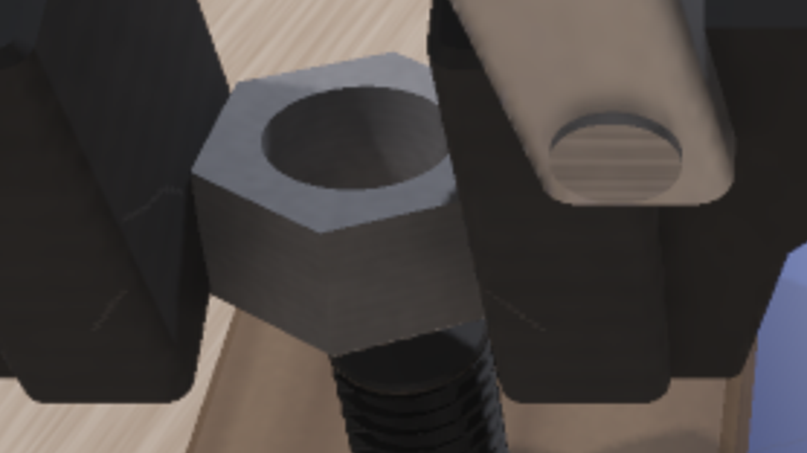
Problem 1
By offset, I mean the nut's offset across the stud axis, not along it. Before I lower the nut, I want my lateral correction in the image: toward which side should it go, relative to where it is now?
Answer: The right.
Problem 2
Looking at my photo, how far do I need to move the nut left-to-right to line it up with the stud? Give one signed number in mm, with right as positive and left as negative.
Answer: +1.1 mm
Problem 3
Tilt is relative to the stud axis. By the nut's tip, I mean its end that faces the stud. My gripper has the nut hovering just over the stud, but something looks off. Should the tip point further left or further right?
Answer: Further right.
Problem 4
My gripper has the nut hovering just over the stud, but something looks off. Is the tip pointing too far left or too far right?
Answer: Too far left.
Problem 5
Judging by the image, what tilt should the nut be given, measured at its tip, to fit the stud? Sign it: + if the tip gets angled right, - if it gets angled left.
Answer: 5°
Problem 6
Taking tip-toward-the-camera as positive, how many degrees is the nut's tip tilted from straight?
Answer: 7 degrees
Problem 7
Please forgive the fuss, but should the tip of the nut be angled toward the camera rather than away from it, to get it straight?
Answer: No
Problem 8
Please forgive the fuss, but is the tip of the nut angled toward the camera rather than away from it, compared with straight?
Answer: Yes
